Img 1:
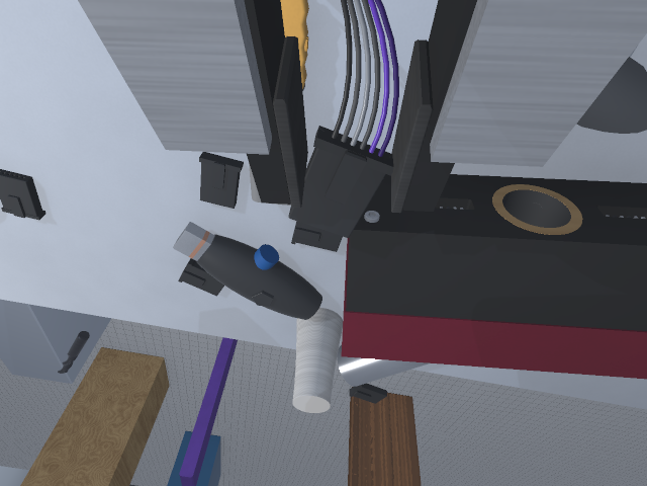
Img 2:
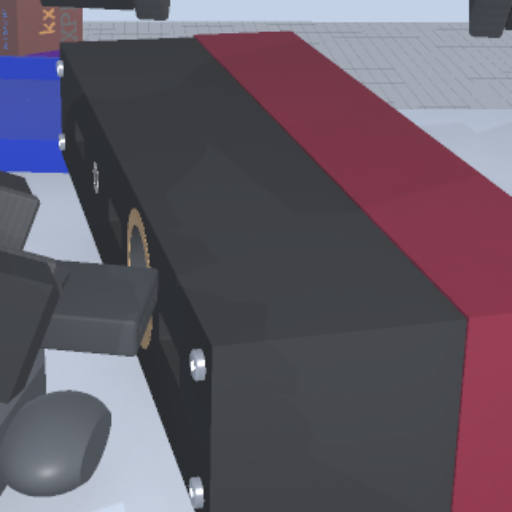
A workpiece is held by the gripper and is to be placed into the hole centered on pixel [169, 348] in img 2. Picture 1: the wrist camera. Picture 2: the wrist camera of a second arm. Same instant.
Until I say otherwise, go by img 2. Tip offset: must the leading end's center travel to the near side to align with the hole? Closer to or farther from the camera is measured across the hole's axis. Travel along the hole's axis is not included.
No

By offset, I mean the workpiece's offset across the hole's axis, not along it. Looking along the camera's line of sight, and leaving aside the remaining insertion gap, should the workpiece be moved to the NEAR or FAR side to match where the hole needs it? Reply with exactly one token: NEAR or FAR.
FAR

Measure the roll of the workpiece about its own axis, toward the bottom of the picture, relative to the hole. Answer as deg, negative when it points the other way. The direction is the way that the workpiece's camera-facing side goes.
0.0

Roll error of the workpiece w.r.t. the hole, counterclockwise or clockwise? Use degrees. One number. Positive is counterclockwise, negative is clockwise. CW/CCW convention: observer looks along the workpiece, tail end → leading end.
0.0

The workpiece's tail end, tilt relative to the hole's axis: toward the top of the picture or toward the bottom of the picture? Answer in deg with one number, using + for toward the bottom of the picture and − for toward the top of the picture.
-10.8

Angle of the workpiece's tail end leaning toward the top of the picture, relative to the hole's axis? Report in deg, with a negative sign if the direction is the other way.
10.8

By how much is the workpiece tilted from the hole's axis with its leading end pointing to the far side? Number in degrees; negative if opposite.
-17.4

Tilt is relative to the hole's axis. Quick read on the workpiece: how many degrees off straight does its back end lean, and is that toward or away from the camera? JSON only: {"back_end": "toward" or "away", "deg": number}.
{"back_end": "away", "deg": 17.4}

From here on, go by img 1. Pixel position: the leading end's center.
(319, 222)

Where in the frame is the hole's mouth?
(445, 203)

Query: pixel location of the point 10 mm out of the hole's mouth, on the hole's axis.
(453, 173)

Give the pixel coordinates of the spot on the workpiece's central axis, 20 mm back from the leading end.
(353, 153)

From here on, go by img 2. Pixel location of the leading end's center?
(147, 310)

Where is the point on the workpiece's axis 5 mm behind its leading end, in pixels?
(105, 307)

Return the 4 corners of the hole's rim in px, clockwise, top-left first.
(159, 310), (179, 357), (179, 388), (159, 339)

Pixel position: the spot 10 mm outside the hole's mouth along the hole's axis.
(103, 355)

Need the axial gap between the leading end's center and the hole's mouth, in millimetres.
10 mm

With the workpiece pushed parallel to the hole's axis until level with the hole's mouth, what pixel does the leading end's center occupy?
(228, 303)

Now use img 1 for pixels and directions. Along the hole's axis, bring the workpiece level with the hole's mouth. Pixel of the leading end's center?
(319, 252)
